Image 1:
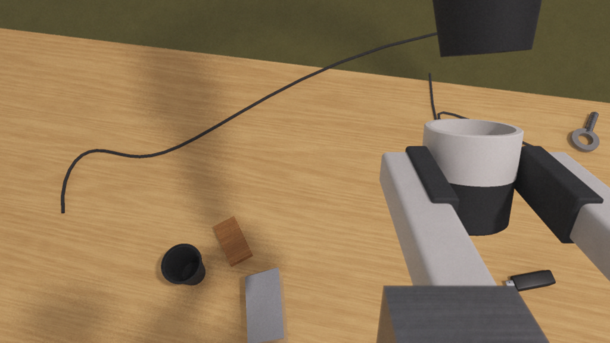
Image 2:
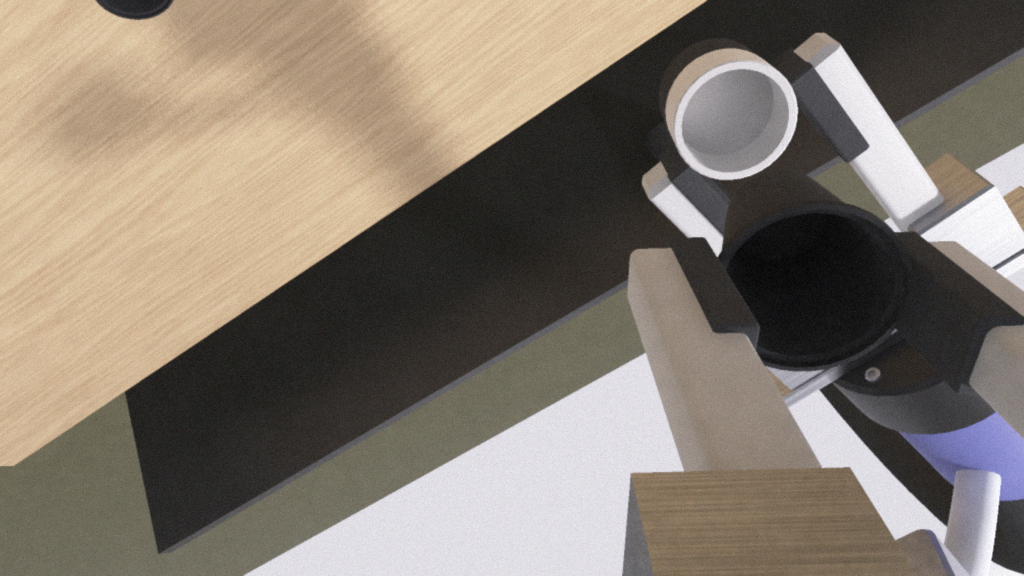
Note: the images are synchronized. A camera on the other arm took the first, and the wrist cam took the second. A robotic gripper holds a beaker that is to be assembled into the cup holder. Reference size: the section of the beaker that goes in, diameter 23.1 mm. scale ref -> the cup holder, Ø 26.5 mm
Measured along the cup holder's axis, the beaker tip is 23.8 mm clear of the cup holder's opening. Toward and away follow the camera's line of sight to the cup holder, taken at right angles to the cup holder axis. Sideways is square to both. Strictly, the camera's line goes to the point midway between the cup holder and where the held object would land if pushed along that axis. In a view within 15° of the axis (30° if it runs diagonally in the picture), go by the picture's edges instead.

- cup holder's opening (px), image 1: [472, 126]
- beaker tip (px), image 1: [484, 53]
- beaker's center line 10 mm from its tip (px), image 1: [485, 15]
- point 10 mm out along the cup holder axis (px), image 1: [475, 96]
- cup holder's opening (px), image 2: [734, 122]
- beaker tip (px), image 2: [777, 217]
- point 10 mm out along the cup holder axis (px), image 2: [743, 134]
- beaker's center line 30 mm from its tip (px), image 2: [801, 276]
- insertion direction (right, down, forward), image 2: [0.07, -0.48, 0.87]
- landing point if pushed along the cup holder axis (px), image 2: [753, 181]
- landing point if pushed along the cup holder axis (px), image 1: [473, 137]
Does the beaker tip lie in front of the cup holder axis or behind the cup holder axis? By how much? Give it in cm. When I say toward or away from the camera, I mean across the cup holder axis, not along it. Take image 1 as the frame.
in front, 1.7 cm
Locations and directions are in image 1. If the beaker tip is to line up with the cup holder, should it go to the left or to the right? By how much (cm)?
left, 0.1 cm
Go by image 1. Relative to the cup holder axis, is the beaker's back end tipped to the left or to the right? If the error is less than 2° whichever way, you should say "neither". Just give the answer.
left
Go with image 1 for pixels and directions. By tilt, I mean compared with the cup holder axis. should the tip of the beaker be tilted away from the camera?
yes
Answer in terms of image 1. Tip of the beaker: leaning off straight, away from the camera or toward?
Toward
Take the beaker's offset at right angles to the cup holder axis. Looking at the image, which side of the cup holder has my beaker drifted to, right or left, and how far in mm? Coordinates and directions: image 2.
Right, 7 mm
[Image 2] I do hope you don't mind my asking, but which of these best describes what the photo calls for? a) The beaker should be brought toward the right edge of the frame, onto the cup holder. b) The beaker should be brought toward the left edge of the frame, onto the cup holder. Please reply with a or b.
b
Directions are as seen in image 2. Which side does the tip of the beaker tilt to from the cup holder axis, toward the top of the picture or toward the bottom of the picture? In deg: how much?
0.0°
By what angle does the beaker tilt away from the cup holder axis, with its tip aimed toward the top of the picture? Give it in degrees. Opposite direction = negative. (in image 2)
0.0
